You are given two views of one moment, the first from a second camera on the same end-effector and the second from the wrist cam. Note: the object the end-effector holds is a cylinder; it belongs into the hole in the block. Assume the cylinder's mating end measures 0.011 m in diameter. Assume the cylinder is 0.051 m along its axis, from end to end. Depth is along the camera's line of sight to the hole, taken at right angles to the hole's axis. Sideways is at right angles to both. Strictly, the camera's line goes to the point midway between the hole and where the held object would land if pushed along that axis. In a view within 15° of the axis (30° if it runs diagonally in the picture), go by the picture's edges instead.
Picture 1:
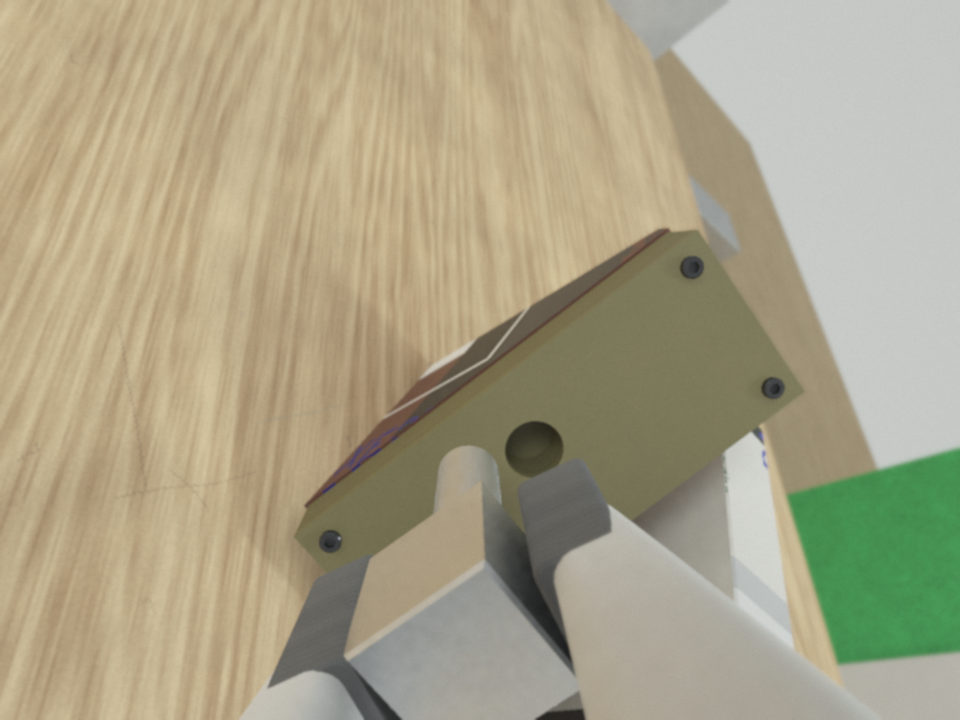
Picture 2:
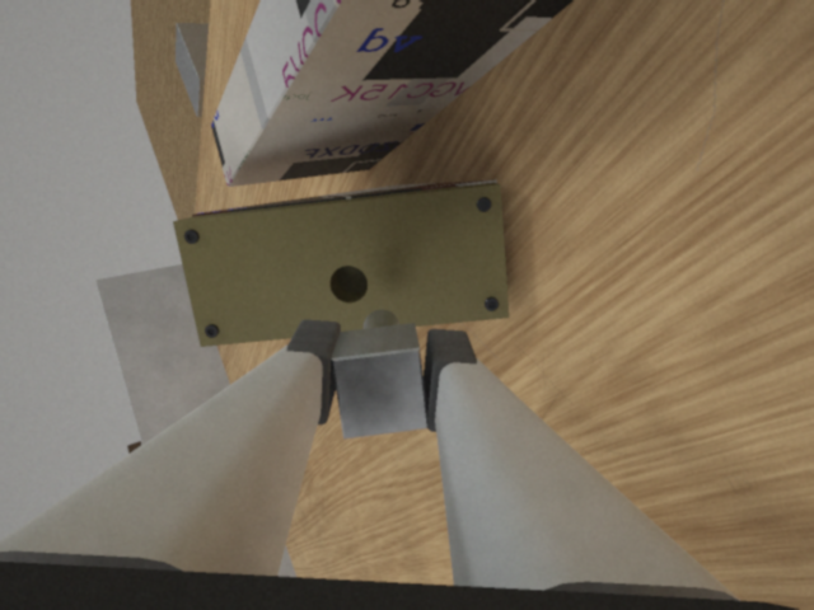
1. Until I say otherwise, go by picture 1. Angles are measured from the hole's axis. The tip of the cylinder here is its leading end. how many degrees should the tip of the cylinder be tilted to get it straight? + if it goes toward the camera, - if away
-2°
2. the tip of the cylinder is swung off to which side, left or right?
right
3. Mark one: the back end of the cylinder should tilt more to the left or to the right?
right
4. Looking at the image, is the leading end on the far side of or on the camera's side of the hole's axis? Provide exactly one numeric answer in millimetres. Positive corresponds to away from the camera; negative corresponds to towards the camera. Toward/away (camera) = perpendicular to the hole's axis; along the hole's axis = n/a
-6.5
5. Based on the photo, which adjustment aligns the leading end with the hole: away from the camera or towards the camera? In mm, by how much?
6.5 mm away
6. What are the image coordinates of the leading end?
(468, 473)
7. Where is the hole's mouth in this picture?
(534, 449)
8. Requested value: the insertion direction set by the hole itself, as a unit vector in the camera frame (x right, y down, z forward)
[-0.08, -0.17, 0.98]
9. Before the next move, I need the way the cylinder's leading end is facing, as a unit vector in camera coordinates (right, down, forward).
[-0.02, -0.23, 0.97]
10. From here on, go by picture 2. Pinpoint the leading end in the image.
(381, 327)
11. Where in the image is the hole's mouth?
(348, 284)
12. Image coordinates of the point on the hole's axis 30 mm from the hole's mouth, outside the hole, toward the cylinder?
(332, 308)
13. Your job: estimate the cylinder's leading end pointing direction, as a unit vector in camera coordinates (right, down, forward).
[-0.04, -0.24, 0.97]
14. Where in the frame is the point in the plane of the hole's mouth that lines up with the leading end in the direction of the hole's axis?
(386, 311)
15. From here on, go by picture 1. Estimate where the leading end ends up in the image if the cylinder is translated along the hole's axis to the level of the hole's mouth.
(462, 445)
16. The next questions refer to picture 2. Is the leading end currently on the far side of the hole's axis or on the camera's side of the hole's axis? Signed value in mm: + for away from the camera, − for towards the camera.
2.7
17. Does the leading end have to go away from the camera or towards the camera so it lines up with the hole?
Towards
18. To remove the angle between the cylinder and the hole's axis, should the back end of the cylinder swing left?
Yes
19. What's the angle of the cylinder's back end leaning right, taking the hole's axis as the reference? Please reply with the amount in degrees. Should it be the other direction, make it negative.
4
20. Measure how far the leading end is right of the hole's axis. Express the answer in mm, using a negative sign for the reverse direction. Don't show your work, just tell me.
15.1
